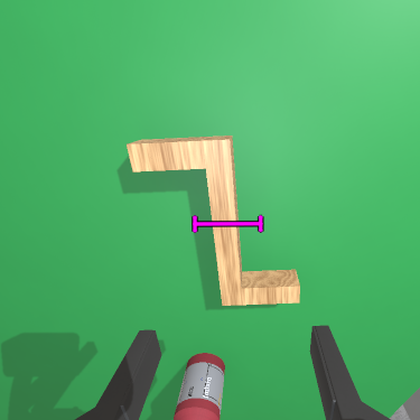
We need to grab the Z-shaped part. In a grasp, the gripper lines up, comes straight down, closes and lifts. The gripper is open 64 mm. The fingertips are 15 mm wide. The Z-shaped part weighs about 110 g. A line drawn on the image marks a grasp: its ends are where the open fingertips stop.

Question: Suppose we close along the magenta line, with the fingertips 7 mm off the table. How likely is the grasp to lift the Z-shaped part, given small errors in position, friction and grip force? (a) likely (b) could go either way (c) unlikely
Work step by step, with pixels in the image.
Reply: Open fingertips: [194, 224] and [260, 223]
Way in: clear.
The fingers overlap it by 24 mm from their tips.
Width at the pads: 20 mm
Once gripped, the pads press on it head-on.
Weight: about 110 g
Center of mass: [226, 228], 1 mm horizontally from the middle of where it's gripped
The pads can hold that.
Answer: a
